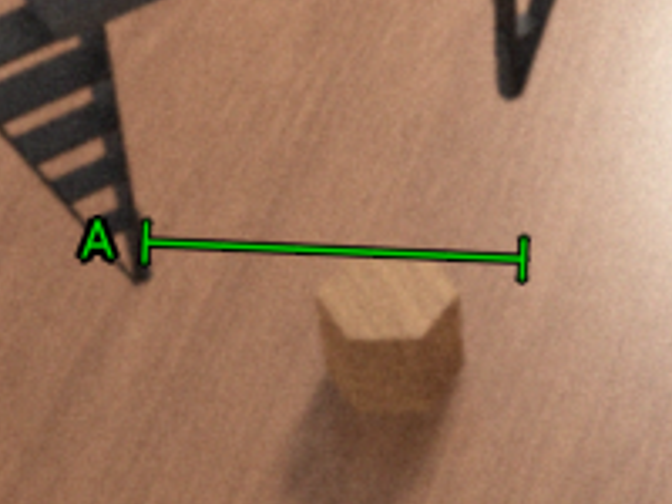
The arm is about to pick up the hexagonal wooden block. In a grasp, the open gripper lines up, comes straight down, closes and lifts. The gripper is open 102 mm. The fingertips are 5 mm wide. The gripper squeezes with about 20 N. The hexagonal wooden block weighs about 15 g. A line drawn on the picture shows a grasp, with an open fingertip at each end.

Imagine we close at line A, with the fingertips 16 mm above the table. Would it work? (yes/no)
no
